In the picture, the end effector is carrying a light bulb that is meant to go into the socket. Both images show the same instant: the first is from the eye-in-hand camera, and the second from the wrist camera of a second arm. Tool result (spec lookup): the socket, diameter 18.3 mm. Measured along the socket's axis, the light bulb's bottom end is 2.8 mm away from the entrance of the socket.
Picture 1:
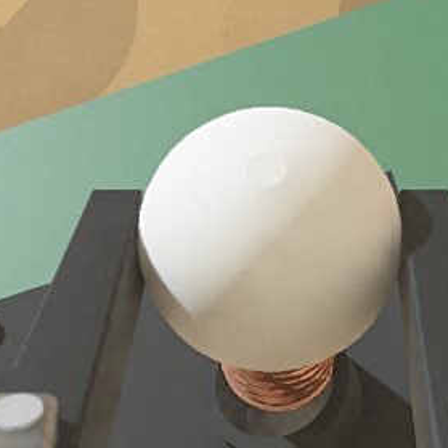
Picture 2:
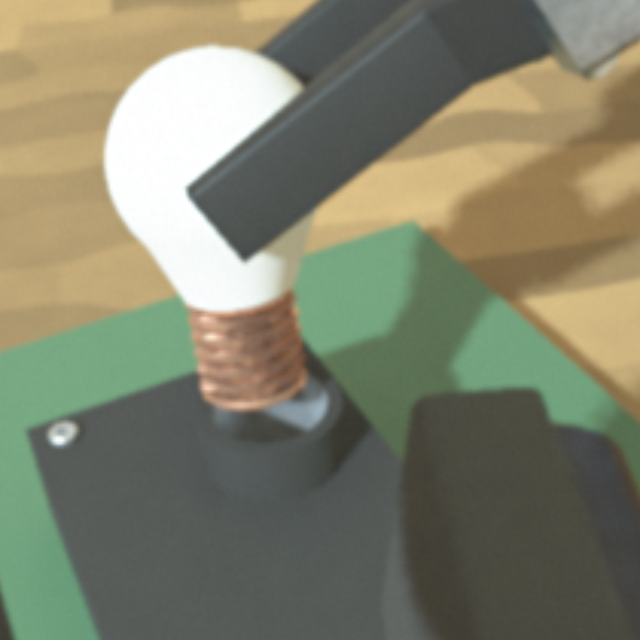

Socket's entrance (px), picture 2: [269, 403]
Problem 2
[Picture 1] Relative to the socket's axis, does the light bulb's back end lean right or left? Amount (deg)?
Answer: Right, 13 deg
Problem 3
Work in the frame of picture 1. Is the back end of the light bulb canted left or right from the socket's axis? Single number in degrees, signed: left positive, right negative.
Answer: -13
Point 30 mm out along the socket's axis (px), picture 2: [248, 242]
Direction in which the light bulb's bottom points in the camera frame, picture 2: [0.13, 0.92, 0.38]
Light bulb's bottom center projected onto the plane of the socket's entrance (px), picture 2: [257, 400]
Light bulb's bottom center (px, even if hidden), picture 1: [278, 360]
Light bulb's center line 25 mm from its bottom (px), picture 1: [273, 283]
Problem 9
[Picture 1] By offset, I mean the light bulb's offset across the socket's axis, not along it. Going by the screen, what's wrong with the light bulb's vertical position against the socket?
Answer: It's high
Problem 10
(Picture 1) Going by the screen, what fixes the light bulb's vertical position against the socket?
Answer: Bring it lower
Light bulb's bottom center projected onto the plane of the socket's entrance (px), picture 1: [282, 367]
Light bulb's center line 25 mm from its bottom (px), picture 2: [231, 237]
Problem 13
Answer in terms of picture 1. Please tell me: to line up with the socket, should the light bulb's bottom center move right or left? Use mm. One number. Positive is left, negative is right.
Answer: 1
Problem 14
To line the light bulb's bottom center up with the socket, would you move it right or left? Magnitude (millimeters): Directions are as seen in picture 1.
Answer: Left, 1 mm
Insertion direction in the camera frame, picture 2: [0.08, 0.81, 0.58]
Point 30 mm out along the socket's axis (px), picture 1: [214, 291]
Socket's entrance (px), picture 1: [273, 379]
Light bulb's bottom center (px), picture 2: [255, 386]
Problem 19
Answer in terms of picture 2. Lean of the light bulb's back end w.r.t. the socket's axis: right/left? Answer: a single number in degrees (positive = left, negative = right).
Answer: 1
